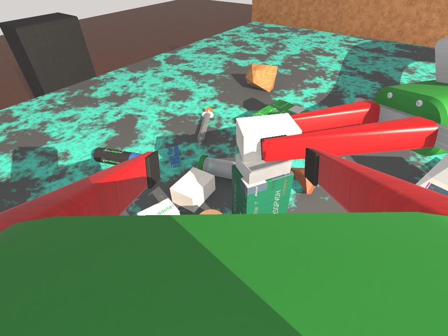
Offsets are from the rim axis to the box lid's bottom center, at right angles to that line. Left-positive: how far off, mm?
-1.7 mm
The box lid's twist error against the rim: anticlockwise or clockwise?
The twist error is clockwise.
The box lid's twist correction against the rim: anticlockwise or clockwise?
The twist correction is anticlockwise.
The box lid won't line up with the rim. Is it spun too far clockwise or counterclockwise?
It's spun 14° too far clockwise.
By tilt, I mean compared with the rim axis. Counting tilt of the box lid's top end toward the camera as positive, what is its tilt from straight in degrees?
-3°
